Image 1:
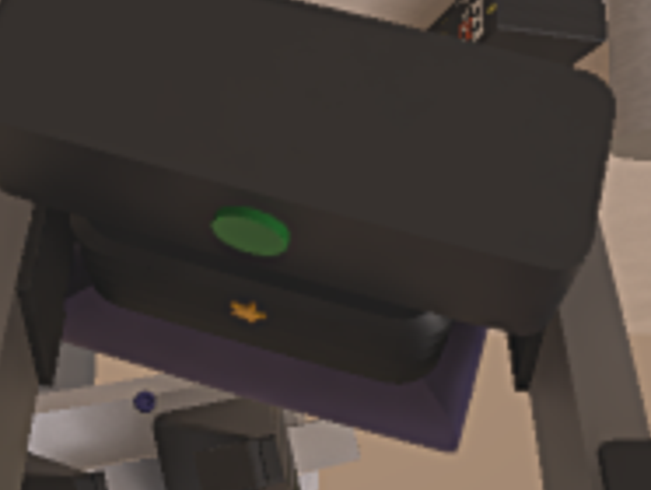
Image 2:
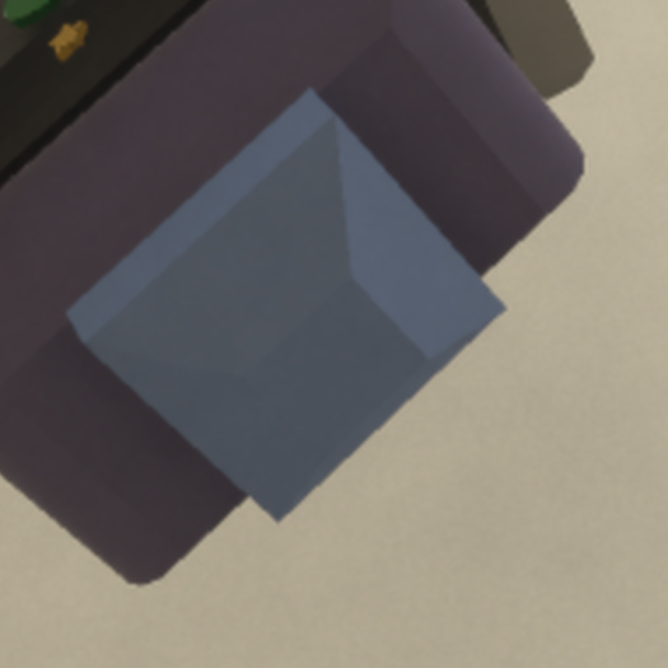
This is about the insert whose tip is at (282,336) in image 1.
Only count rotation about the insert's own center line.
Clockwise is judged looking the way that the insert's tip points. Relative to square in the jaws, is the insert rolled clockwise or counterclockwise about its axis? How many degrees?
Clockwise, 16 degrees

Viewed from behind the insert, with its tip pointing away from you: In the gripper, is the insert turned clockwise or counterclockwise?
Clockwise
